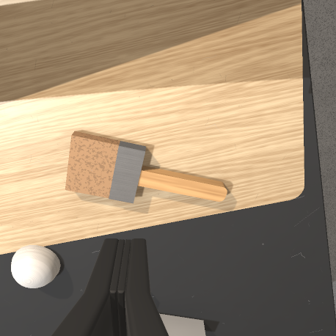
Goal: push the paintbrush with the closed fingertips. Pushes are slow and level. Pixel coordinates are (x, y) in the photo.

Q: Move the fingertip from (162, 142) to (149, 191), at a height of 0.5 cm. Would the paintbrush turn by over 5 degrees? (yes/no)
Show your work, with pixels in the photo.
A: In the photo, it goes mostly down.
The center of mass is at (131, 173).
The push's line passes right of the center of mass.
Pushing down, right of the center of mass, turns it clockwise.
Answer: yes
